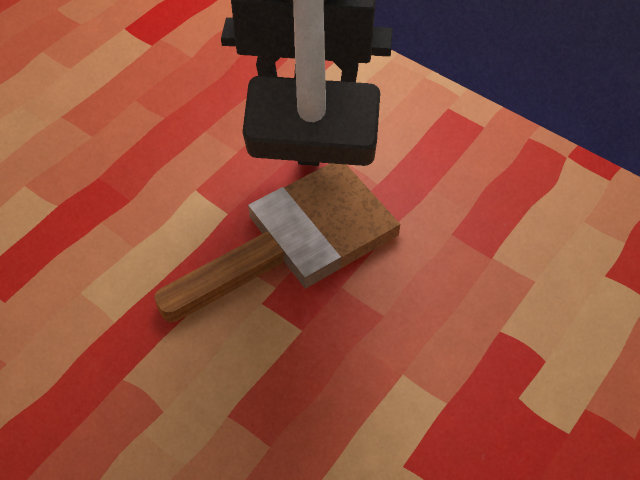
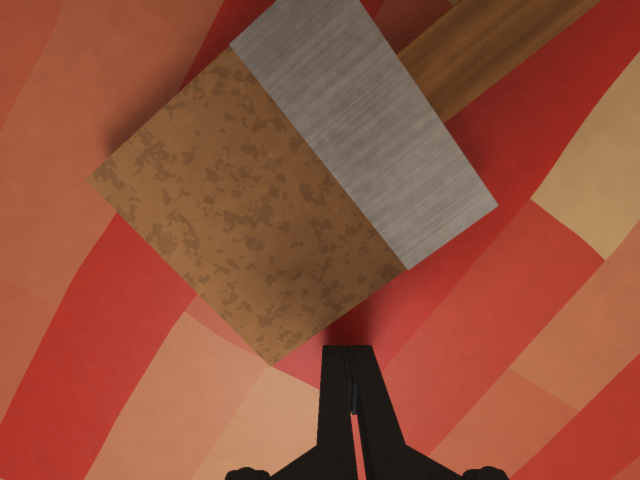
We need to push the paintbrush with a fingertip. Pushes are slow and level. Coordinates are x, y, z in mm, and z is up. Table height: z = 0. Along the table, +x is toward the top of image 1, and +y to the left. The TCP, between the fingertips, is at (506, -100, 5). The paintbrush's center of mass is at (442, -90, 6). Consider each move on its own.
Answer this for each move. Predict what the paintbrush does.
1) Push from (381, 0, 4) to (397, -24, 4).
It slides along with almost no turn.
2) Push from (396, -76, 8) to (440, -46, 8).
It slides, and turns clockwise by about 30° (seen from above).
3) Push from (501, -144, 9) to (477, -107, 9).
It slides, and turns counterclockwise by about 10° (seen from above).
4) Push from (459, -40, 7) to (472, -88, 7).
It slides, and turns clockwise by about 25° (seen from above).
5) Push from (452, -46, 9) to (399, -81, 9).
It slides, and turns counterclockwise by about 35° (seen from above).
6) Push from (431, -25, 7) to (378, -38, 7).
It slides, and turns counterclockwise by about 20° (seen from above).
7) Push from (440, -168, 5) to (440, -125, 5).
It slides, and turns counterclockwise by about 10° (seen from above).
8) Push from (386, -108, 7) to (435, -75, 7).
It slides, and turns clockwise by about 20° (seen from above).
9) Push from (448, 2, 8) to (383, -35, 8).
It slides, and turns counterclockwise by about 20° (seen from above).
